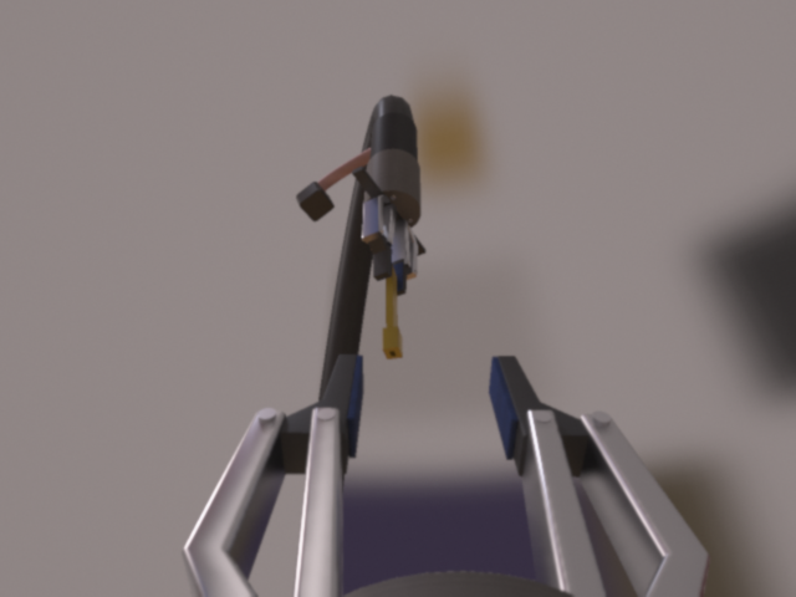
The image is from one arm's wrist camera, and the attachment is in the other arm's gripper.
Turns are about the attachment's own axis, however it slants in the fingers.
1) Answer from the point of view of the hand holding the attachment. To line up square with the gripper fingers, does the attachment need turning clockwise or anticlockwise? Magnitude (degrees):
17.8° clockwise
